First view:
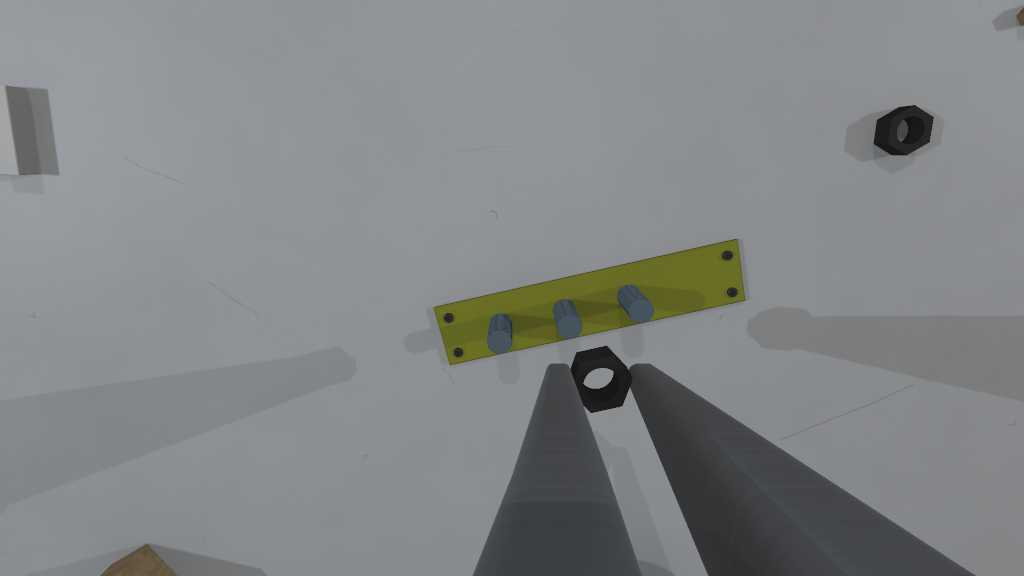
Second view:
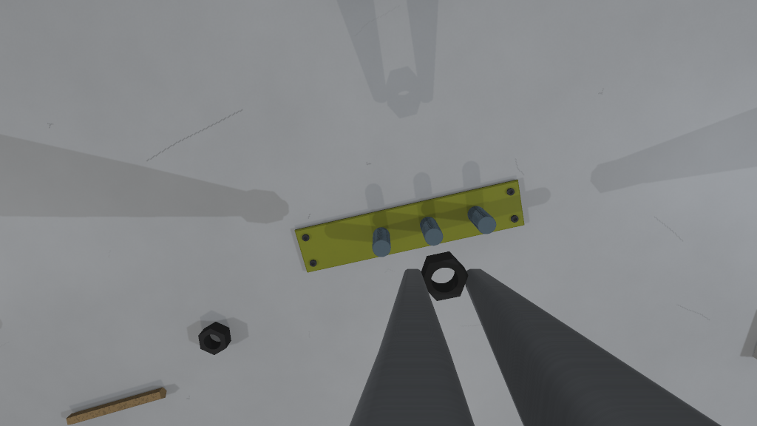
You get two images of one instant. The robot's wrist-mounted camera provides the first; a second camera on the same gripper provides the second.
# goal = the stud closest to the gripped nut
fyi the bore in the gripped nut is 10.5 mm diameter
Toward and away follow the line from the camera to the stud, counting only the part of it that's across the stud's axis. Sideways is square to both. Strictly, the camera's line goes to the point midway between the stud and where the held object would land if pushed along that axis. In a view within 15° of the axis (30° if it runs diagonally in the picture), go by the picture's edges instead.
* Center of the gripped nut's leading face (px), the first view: (596,372)
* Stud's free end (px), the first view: (570,327)
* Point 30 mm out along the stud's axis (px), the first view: (580,356)
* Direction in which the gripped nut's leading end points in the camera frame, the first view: [-0.02, -0.25, 0.97]
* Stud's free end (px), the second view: (433,237)
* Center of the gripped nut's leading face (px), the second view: (441,271)
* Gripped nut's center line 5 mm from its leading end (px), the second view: (443,276)
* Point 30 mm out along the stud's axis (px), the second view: (443,258)
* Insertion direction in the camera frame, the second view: [0.00, -0.25, 0.97]
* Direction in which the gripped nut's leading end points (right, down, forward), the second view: [0.02, -0.25, 0.97]
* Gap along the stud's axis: 0.044 m
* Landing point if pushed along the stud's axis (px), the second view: (427,237)
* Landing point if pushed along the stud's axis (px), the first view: (578,326)
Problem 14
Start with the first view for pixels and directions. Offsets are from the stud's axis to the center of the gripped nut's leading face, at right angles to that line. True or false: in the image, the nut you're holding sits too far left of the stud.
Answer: False
